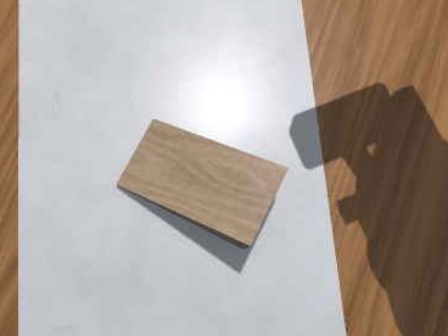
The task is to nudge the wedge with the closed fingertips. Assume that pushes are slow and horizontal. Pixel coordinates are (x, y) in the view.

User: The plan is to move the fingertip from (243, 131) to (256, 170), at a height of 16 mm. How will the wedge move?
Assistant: It slides, and turns clockwise by about 20° (seen from above).
